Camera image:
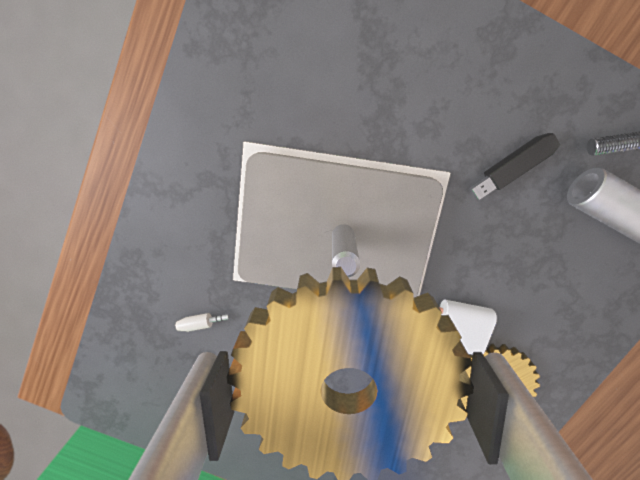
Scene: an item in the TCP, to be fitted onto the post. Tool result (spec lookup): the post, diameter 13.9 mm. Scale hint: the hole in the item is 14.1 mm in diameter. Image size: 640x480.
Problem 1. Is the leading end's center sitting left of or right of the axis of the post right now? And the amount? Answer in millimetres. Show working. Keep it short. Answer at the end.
Leading end at [347, 371], post at [346, 266]
Gap along the axis ≈ 84.5 mm
Pushed straight on, it lands at [340, 258]
Its miss has a component of 4.7 px left
Scale that way ≈ 2.07 px/mm
Offset = 4.7 / 2.07 = 2.3 mm
=> left, 2.3 mm

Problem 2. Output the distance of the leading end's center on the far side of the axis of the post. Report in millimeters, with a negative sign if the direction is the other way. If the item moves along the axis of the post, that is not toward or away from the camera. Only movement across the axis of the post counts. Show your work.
Leading end at [347, 371], post at [346, 266]
Gap along the axis ≈ 84.5 mm
Pushed straight on, it lands at [340, 258]
Its miss has a component of 8.2 px closer to the camera
Scale that way ≈ 1.92 px/mm
Offset = 8.2 / 1.92 = 4.3 mm
=> -4.3

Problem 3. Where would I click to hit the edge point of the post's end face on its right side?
[356, 265]

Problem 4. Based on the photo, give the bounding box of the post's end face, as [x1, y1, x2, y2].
[335, 256, 356, 275]

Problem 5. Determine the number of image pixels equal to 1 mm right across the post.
2.1

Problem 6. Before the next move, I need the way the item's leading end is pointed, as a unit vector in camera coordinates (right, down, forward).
[0.03, -0.32, 0.95]

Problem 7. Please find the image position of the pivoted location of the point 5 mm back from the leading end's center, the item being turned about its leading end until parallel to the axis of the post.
[348, 384]
